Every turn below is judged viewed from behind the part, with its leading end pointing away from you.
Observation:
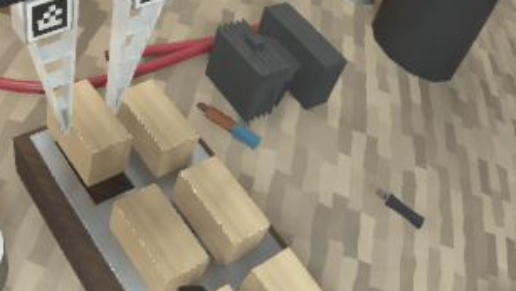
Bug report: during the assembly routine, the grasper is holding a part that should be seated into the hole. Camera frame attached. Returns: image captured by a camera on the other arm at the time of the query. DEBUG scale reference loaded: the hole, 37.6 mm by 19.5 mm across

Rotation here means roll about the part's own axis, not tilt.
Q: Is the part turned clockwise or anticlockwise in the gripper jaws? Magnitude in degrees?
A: 0°
